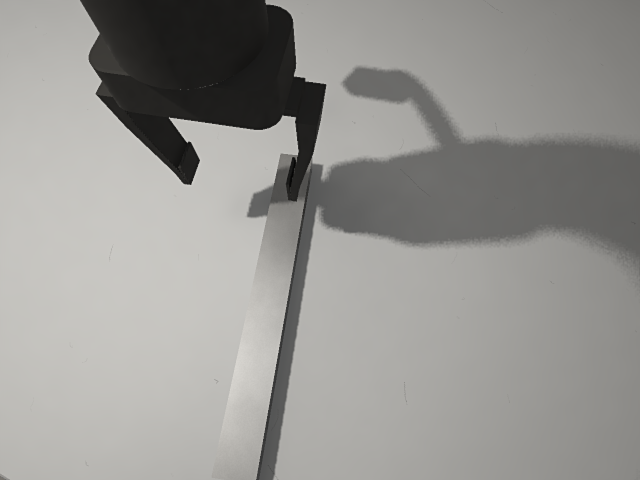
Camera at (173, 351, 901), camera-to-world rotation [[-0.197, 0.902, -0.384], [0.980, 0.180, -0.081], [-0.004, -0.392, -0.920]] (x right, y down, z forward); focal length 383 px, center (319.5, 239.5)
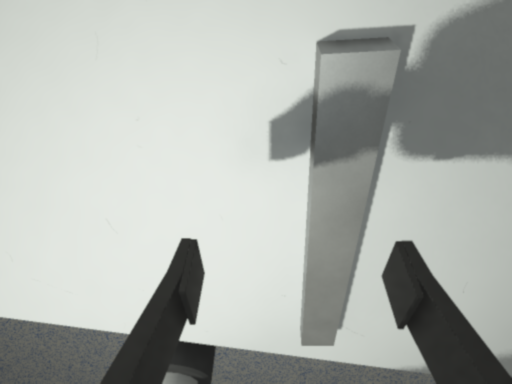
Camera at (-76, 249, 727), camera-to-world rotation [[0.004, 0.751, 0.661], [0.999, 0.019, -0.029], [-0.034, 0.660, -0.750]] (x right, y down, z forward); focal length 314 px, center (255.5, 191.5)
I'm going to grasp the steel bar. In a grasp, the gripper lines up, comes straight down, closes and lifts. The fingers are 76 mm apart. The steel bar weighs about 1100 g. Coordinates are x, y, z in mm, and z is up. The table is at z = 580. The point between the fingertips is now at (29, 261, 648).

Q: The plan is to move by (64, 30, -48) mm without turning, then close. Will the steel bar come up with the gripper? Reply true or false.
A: false
